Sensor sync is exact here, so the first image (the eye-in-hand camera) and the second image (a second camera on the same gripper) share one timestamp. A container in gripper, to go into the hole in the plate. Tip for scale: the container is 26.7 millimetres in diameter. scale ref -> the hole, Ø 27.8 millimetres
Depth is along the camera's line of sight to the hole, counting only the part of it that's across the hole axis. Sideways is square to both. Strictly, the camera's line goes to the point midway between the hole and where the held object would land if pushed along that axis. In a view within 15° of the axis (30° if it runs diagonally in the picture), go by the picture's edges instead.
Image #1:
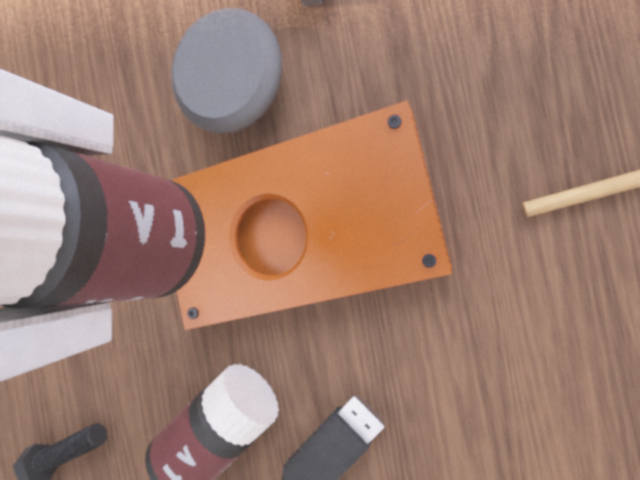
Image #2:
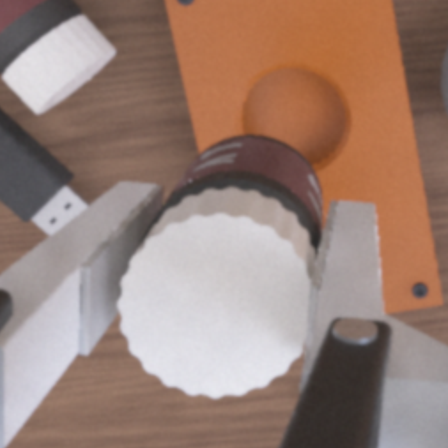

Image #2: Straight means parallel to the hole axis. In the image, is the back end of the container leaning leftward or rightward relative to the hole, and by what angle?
Rightward, 3.1°

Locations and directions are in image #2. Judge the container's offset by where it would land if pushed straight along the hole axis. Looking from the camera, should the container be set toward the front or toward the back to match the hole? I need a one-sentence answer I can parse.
It should be set toward the front.

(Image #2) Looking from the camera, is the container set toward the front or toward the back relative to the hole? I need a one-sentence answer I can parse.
It is set toward the back.

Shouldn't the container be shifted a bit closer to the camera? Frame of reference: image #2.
Yes

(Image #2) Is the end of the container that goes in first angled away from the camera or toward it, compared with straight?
away

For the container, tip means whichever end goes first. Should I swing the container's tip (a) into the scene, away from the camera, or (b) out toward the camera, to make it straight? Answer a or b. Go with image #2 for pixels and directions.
b

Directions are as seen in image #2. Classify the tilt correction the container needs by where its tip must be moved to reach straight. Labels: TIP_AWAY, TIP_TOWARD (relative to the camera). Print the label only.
TIP_TOWARD
